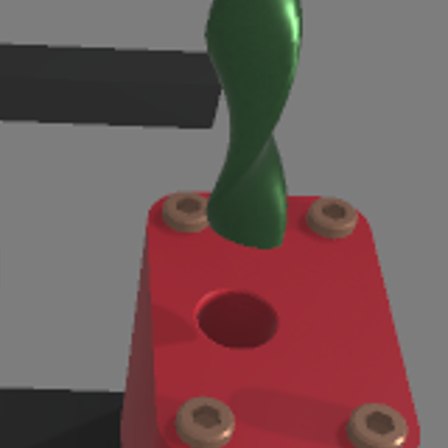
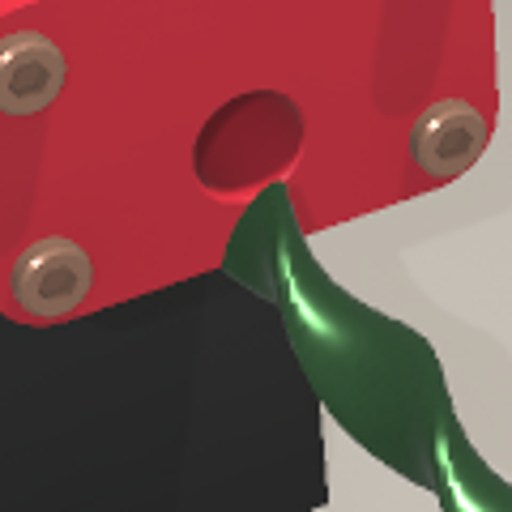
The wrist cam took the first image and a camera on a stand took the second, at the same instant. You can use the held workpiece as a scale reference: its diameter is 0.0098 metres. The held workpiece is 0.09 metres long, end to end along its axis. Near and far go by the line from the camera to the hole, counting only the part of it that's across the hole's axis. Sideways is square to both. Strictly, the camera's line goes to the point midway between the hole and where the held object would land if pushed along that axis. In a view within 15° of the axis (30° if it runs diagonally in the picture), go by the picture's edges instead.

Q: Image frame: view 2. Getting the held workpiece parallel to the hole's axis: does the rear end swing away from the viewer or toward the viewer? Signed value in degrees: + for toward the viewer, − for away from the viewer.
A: 9
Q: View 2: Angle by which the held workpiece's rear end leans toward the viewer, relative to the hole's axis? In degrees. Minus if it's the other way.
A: -9
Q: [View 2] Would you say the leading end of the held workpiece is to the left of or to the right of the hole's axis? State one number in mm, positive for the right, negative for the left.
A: -4.2
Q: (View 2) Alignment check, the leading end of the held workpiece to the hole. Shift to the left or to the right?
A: right
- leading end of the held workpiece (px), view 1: (245, 232)
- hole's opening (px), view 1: (236, 318)
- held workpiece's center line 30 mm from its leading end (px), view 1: (253, 16)
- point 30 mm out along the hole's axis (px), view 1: (283, 120)
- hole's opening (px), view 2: (249, 146)
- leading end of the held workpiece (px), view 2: (254, 228)
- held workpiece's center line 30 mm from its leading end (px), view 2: (445, 457)
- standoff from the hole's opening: 10.3 mm
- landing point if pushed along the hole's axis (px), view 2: (199, 166)
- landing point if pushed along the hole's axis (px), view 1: (231, 292)
